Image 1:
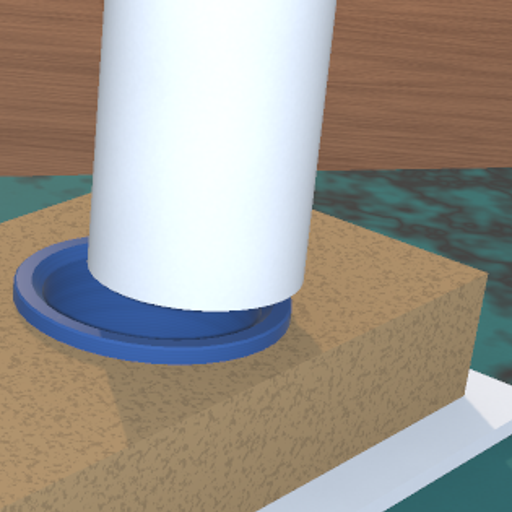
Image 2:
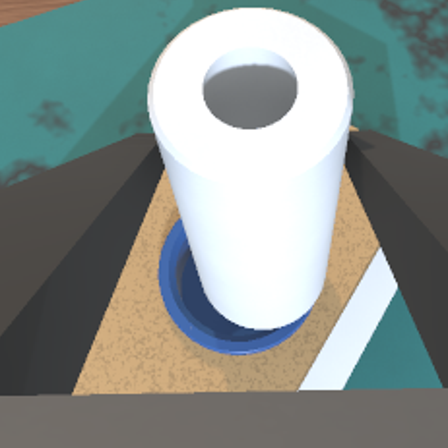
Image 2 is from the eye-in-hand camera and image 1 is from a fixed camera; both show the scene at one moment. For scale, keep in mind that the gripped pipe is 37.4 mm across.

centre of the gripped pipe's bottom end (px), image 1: (195, 268)
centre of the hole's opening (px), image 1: (152, 287)
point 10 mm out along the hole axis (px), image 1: (158, 234)
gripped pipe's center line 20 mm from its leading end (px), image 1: (205, 158)
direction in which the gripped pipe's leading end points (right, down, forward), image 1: [-0.04, 0.90, 0.43]
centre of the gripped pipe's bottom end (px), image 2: (262, 263)
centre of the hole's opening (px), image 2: (239, 267)
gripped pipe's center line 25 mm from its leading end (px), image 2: (260, 234)
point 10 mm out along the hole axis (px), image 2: (238, 257)
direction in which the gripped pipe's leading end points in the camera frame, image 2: [0.03, 0.55, 0.83]
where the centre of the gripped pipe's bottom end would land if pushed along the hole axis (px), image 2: (262, 268)
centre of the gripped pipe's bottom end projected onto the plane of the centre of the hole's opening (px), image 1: (192, 293)
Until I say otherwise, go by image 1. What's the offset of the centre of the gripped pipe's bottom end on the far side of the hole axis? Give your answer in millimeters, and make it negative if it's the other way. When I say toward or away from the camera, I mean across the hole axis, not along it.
-0.7
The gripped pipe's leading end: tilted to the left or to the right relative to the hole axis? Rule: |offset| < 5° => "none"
none
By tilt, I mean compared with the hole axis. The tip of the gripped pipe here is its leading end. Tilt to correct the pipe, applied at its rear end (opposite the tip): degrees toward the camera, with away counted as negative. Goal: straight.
2°
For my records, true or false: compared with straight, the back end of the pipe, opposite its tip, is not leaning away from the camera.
False
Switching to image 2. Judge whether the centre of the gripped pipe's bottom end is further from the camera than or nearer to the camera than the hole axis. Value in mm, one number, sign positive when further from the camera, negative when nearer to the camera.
-0.6
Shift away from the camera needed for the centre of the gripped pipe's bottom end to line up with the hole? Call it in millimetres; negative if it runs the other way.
+0.6
